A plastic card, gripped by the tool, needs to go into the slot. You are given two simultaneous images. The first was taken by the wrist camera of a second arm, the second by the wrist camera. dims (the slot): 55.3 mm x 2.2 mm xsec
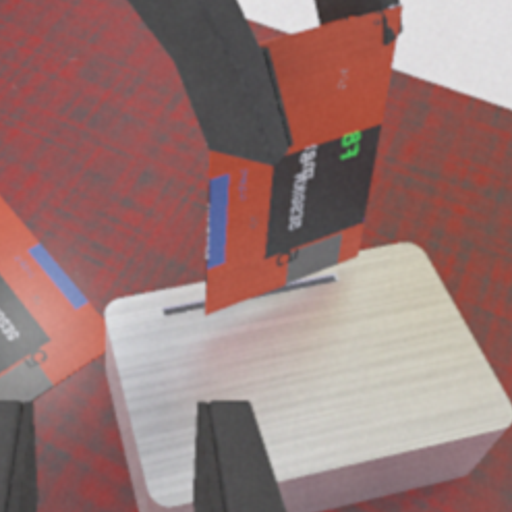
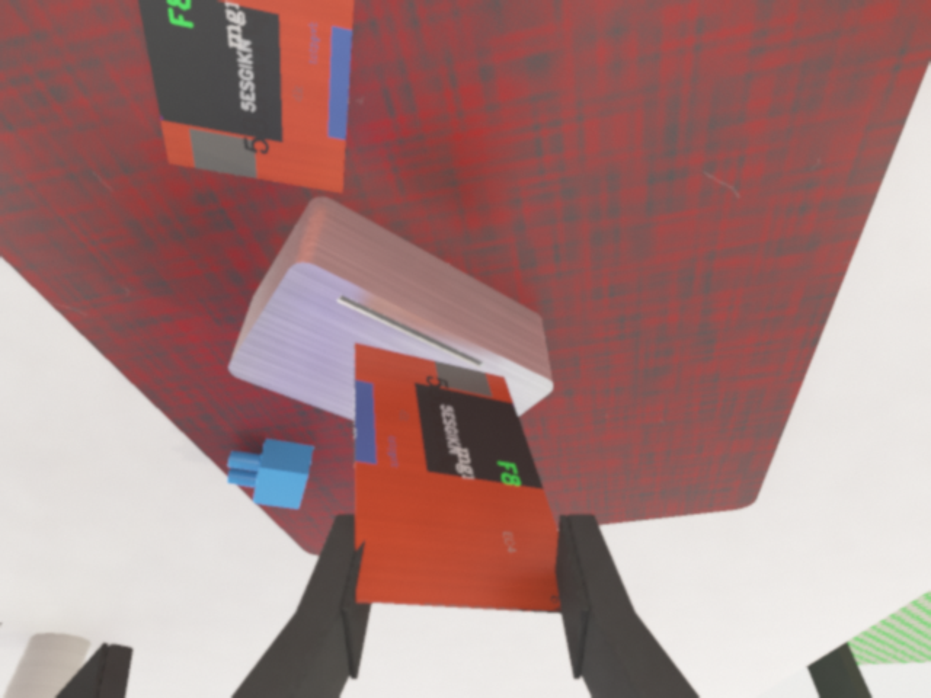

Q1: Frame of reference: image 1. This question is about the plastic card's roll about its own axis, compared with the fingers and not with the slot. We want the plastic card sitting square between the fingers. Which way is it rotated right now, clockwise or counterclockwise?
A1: Right now it's rotated clockwise, by 23°.
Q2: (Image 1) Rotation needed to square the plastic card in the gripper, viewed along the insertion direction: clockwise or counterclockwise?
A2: Counterclockwise
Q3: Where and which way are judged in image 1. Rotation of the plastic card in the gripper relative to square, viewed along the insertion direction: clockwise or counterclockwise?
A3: Clockwise
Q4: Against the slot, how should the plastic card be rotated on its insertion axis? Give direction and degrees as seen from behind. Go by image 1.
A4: Clockwise 12°
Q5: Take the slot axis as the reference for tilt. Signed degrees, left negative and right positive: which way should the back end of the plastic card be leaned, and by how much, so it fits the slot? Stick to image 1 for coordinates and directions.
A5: +6°
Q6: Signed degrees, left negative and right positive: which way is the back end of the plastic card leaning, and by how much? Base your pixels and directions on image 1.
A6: -6°
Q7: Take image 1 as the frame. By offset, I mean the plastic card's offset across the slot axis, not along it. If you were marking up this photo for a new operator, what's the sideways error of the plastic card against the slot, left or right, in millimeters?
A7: Right, 8.6 mm
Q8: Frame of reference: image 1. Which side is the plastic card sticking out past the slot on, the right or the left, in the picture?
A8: right
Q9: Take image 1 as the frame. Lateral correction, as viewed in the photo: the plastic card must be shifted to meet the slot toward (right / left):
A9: Left
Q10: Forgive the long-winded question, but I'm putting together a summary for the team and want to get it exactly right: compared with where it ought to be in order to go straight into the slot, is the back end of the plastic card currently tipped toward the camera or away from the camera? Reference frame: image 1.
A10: Away
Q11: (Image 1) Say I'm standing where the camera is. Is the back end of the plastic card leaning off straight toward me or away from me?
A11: Away
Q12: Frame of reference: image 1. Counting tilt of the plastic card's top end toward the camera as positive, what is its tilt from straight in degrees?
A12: -11°
